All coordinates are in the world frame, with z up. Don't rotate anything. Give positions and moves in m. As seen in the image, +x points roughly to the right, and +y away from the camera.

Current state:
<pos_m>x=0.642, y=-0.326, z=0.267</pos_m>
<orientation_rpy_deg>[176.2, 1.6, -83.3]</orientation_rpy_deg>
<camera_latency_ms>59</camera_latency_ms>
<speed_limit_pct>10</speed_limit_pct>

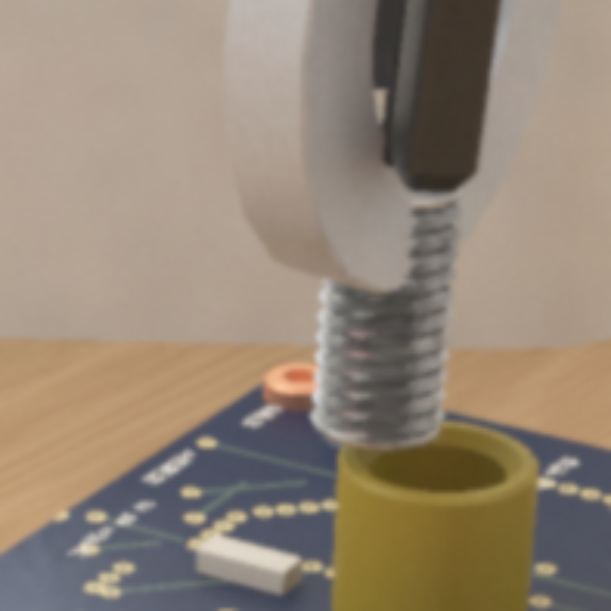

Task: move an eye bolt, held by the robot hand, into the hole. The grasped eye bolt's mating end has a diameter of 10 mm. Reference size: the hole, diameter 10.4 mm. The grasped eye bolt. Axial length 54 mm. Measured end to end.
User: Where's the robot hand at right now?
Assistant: x=0.642, y=-0.326, z=0.267

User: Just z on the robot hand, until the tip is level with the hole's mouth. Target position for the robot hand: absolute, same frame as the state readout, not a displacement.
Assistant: x=0.642, y=-0.326, z=0.265

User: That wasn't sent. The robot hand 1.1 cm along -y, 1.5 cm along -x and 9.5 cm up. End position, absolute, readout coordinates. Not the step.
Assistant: x=0.627, y=-0.337, z=0.362
